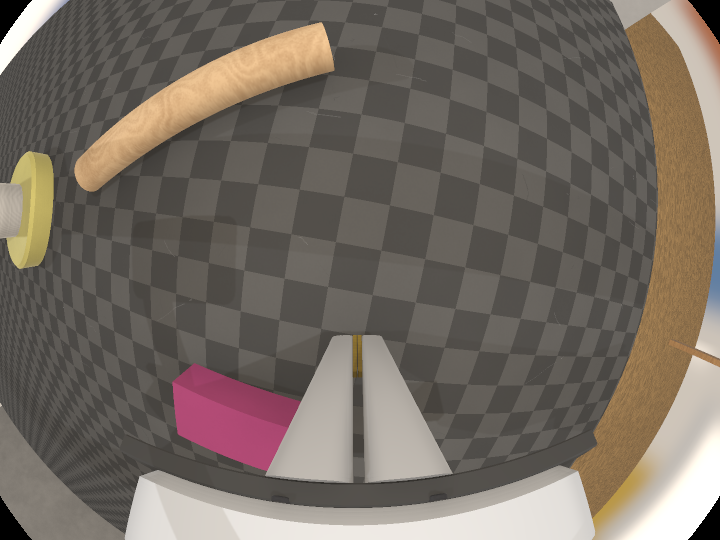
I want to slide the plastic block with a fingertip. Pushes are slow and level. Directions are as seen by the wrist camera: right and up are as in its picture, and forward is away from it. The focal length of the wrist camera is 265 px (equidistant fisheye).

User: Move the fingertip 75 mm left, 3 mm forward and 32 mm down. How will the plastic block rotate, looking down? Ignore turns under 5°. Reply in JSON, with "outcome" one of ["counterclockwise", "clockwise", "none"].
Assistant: {"outcome": "counterclockwise"}

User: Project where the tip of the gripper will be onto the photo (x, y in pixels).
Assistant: (197, 391)

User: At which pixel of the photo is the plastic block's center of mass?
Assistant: (242, 424)
